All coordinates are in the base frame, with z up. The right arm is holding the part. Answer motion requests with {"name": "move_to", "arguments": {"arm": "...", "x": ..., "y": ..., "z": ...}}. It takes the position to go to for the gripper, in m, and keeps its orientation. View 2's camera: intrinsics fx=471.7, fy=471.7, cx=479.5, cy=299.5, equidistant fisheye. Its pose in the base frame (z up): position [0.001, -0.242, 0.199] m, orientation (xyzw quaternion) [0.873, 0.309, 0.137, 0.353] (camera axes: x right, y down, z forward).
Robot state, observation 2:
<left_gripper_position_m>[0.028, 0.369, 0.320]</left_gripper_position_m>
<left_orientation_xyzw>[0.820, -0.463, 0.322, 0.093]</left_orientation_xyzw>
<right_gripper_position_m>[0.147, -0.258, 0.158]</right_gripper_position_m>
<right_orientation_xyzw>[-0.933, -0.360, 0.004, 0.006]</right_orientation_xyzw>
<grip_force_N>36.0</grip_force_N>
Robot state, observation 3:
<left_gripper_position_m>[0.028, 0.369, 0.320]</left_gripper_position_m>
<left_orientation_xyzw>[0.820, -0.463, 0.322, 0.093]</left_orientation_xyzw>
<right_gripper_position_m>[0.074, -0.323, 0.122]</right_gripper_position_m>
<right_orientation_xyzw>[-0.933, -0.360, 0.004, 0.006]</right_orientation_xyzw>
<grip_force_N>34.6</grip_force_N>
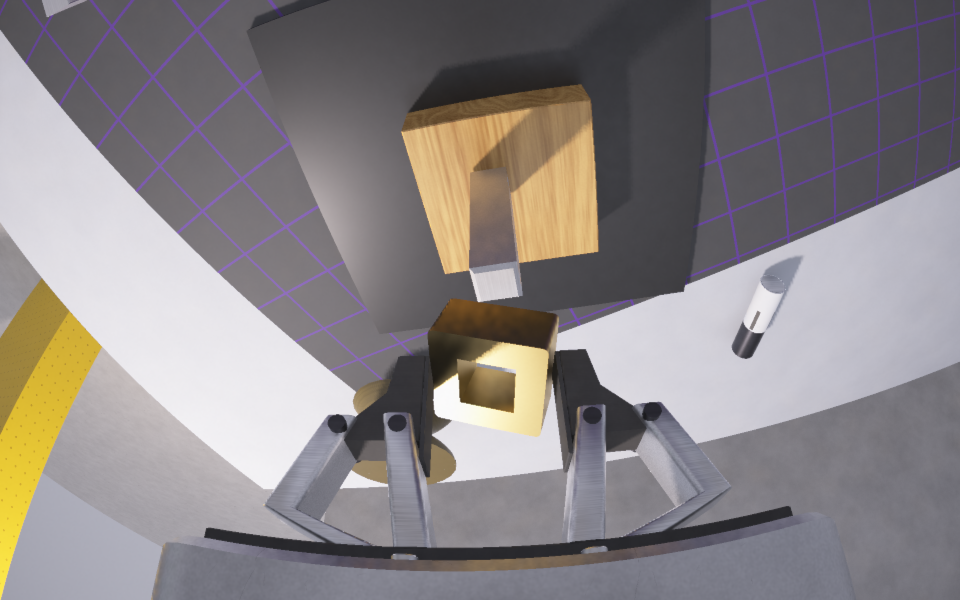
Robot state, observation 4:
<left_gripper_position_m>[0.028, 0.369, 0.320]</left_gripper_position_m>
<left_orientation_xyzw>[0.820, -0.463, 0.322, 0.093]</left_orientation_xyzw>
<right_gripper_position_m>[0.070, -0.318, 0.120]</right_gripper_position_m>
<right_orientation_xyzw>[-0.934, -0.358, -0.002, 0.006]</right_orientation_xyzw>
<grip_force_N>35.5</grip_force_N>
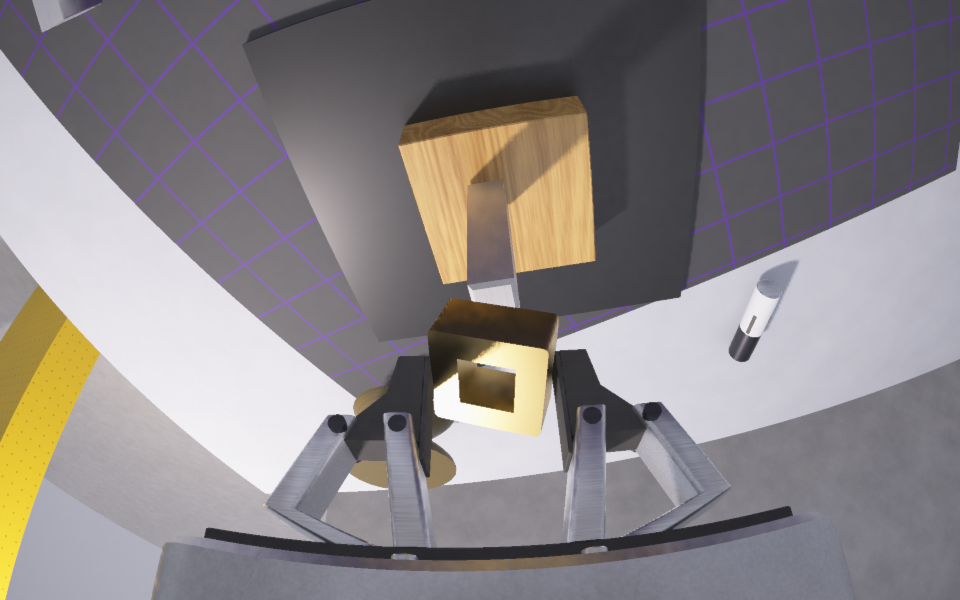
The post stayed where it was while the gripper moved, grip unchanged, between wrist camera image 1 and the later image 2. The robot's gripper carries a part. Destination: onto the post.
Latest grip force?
35.5 N
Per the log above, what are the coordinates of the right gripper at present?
[0.070, -0.318, 0.120]
